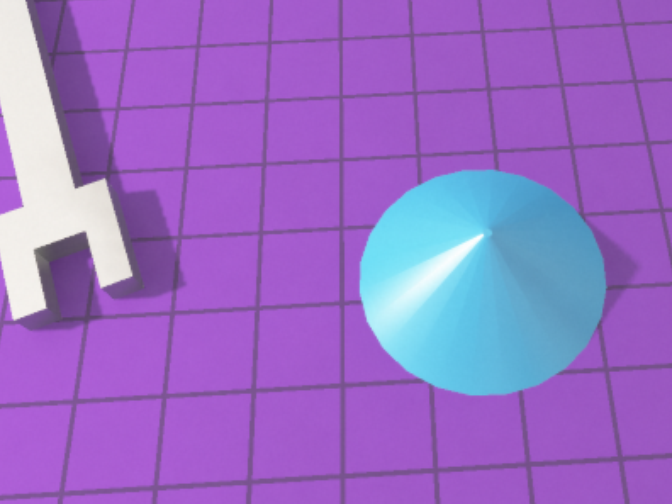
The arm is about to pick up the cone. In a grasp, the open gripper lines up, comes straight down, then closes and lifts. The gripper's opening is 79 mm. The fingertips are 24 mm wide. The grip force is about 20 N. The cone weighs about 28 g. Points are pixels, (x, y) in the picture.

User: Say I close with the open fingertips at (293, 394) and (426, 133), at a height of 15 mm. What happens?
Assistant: The fingers miss it, and close on air.
